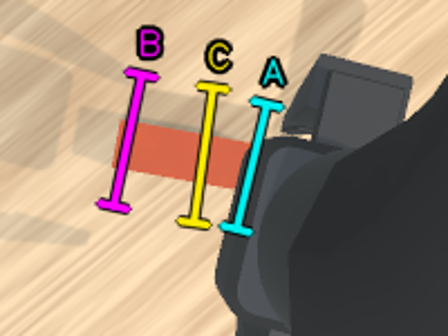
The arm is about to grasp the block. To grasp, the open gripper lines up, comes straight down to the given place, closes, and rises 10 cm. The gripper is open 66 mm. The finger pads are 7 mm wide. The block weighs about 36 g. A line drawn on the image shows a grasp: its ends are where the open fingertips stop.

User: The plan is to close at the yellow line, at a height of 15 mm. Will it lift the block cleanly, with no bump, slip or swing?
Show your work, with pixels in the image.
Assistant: Open fingertips: [193, 222] and [213, 87]
Way in: clear.
The fingers overlap it by 11 mm from their tips.
Width at the pads: 22 mm
Once gripped, the pads press on it head-on.
Weight: about 36 g
Center of mass: [183, 155], 10 mm horizontally from the middle of where it's gripped
The pads can hold that.
Answer: Yes
